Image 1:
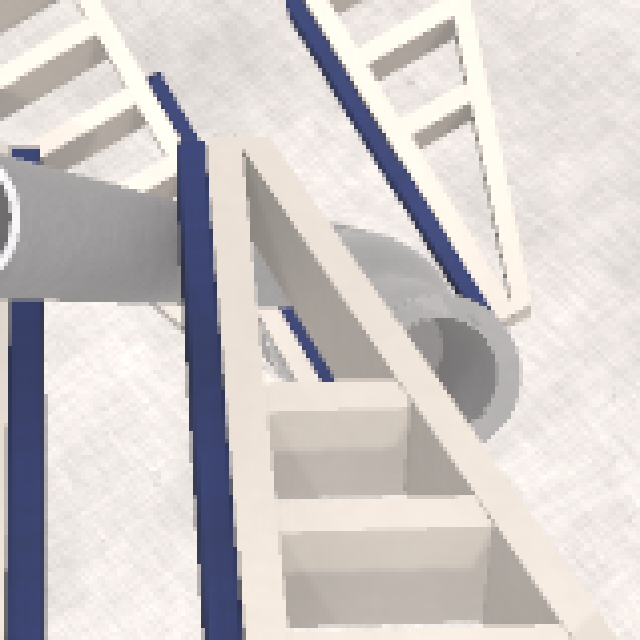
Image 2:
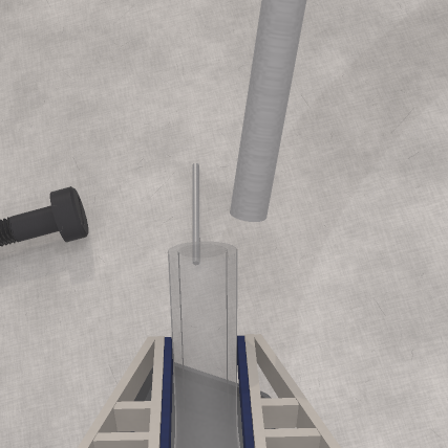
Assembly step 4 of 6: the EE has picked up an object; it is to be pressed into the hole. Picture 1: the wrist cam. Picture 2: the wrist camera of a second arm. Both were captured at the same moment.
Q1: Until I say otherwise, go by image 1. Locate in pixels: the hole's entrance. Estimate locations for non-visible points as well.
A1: [440, 374]

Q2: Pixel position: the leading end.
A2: [278, 268]

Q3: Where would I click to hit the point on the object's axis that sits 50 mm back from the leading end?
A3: [143, 248]

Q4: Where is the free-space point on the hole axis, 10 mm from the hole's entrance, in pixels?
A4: [459, 386]

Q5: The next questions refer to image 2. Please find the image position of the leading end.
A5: [248, 214]

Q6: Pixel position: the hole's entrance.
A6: [202, 250]

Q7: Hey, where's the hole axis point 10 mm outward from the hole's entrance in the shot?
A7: [201, 188]

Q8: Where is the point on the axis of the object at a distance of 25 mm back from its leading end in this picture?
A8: [281, 17]

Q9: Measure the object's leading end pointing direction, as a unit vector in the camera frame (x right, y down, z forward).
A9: [-0.12, 0.81, 0.57]

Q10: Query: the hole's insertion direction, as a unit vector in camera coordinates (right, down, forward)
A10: [0.02, 0.89, 0.45]

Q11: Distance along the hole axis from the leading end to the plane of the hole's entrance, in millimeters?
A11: 9 mm

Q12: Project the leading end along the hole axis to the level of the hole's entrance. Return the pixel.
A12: [247, 274]

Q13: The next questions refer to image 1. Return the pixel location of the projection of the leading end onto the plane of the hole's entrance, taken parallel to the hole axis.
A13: [269, 264]

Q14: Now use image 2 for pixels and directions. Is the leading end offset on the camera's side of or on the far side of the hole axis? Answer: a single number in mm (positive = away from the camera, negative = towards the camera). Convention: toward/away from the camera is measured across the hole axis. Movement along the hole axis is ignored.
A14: -13

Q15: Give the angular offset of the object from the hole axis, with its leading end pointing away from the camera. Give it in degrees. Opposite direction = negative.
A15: 8.1

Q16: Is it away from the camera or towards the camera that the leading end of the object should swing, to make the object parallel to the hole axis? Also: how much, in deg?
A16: towards, 8.1°

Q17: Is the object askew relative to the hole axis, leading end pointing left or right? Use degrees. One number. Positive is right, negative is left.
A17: -8.4

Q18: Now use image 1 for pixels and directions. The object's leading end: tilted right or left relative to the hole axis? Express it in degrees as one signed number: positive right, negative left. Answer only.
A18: 11.2
